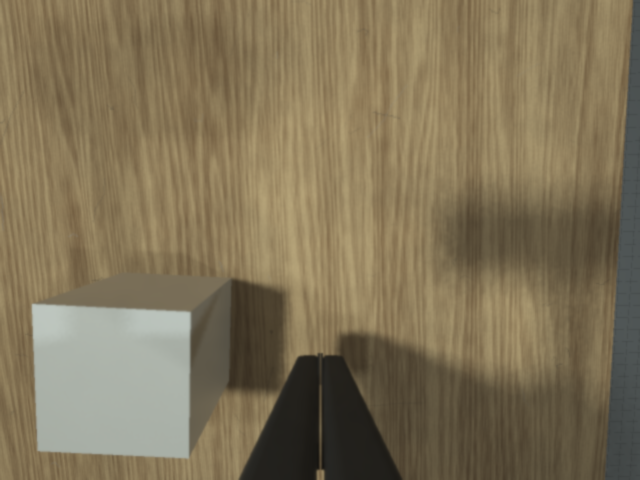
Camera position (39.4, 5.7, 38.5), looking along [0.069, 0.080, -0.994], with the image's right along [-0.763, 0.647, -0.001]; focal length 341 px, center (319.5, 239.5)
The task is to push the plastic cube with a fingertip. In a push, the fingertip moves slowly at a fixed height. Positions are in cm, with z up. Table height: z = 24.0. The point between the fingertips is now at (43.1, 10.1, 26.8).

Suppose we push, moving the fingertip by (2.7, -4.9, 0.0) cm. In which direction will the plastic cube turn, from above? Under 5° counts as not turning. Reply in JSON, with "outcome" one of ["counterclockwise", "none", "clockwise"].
{"outcome": "counterclockwise"}
